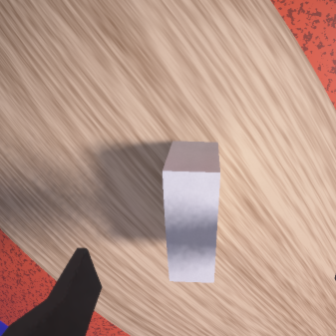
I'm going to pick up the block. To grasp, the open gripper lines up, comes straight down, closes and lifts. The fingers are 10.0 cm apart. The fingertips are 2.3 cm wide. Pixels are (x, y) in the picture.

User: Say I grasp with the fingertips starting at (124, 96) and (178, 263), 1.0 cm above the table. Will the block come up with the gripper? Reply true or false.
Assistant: false
